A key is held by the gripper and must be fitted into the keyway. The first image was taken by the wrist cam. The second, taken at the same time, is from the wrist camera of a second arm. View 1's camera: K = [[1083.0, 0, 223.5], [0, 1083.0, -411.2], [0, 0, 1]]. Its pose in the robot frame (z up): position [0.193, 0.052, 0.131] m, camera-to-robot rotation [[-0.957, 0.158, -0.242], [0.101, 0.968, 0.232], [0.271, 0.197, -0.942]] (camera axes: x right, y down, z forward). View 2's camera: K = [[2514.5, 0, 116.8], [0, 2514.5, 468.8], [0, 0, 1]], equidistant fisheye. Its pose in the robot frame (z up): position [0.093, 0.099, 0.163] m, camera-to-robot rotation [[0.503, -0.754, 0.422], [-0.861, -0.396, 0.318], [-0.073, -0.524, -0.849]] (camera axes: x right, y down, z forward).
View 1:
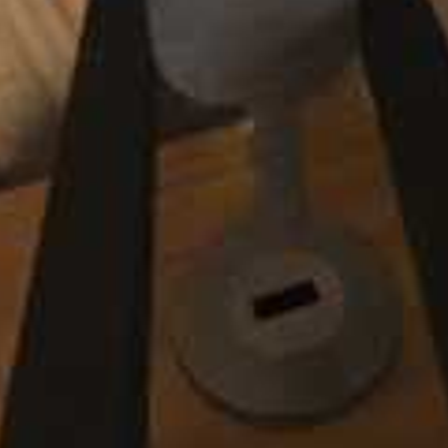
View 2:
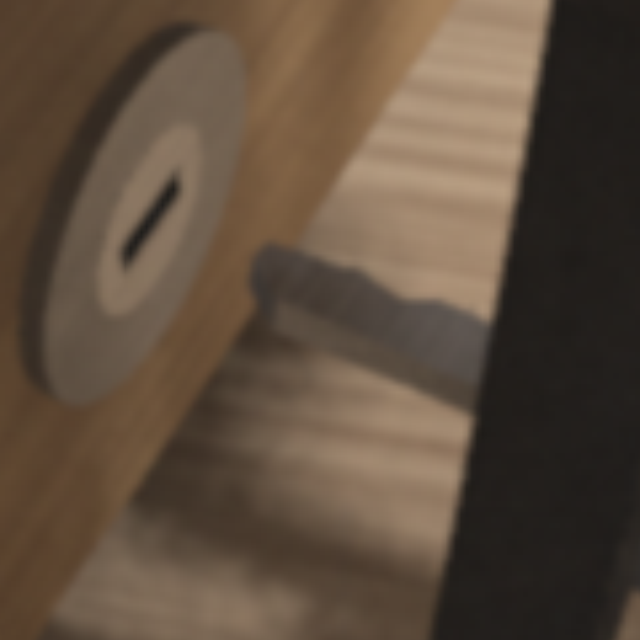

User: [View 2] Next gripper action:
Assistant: Roll the key 14 degrees anticlockwise, as seen from its back end. Then guide it straight in.
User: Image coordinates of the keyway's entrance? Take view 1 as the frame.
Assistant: (285, 300)
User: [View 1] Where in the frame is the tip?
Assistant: (279, 243)
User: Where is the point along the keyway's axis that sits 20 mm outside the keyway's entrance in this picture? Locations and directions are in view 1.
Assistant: (268, 141)
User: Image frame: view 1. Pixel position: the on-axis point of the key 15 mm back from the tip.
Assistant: (266, 120)
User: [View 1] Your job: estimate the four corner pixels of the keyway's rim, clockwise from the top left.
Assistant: (249, 300), (312, 279), (322, 301), (257, 323)
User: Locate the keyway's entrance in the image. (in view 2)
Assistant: (150, 220)
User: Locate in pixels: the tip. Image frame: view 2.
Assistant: (257, 264)
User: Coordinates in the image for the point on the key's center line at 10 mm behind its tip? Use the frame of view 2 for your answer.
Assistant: (404, 327)
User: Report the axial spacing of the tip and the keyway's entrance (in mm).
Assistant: 7.5
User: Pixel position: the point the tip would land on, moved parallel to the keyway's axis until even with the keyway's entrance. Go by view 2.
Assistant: (150, 219)
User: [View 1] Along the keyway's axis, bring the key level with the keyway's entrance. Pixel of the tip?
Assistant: (285, 301)
